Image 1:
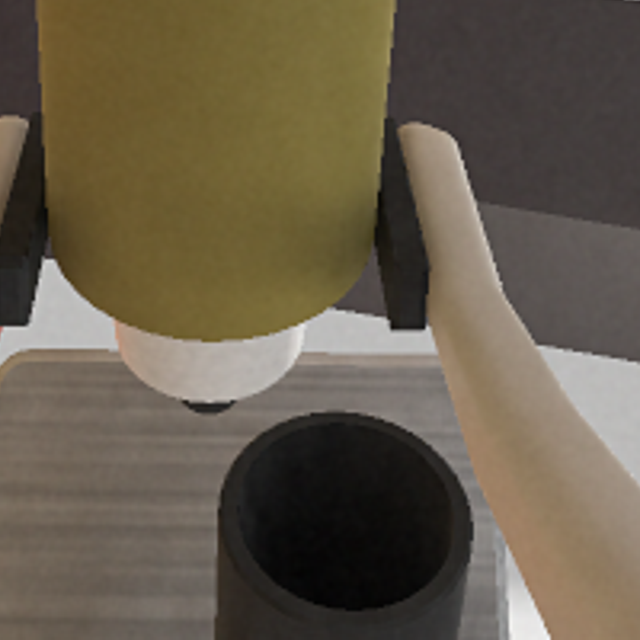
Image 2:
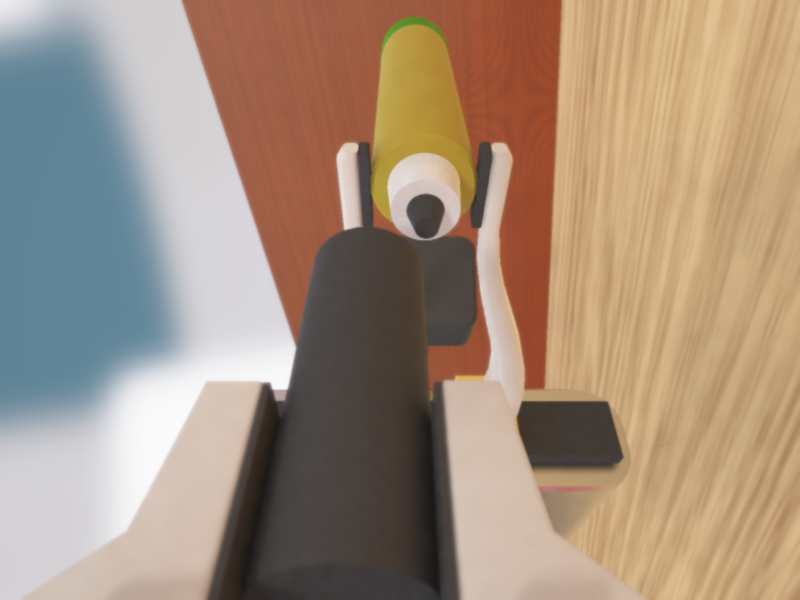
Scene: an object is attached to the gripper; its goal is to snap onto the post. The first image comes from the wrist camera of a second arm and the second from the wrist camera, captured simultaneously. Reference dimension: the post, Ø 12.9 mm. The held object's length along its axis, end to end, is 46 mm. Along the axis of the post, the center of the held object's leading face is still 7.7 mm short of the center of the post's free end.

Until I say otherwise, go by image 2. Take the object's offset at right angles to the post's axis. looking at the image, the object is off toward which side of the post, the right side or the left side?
the left side
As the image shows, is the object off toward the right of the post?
No
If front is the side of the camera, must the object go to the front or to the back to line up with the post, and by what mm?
To the front, 3 mm.
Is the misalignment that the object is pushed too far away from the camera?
Yes
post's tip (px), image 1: (208, 390)
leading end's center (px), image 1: (345, 510)
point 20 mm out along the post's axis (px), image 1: (204, 592)
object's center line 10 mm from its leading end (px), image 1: (336, 609)
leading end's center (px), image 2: (368, 272)
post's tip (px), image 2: (426, 228)
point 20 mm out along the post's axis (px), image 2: (432, 313)
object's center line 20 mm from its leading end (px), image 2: (360, 372)
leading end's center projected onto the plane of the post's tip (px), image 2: (370, 243)
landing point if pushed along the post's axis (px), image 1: (352, 427)
